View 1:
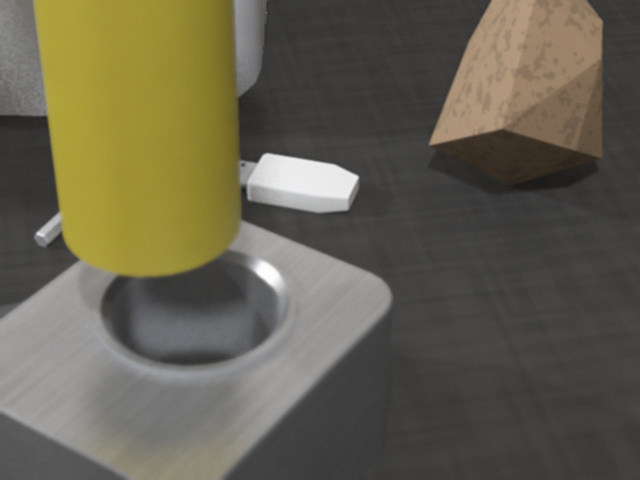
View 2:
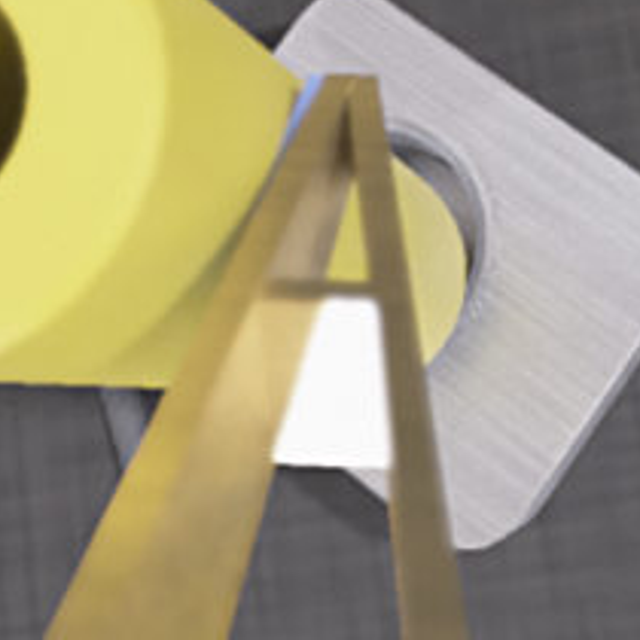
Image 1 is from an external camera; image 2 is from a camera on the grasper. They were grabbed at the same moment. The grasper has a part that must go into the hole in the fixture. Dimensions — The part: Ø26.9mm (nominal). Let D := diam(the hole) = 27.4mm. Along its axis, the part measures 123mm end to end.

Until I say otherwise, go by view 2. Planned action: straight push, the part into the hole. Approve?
No. Move the part 0.9 mm left and 5.7 mm up in the image. Then guide it straight in.
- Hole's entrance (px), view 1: (195, 302)
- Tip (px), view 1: (152, 221)
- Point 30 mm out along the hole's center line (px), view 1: (186, 143)
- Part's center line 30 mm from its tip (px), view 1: (138, 45)
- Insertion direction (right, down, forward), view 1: [-0.01, 0.80, 0.60]
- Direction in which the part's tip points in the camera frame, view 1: [-0.01, 0.80, 0.60]
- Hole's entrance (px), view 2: (365, 235)
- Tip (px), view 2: (348, 272)
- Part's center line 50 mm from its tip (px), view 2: (245, 232)
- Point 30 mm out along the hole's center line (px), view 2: (318, 210)
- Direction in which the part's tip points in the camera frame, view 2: [0.19, 0.26, 0.95]
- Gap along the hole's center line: 16.7 mm
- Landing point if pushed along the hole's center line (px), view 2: (373, 282)
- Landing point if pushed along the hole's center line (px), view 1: (159, 307)
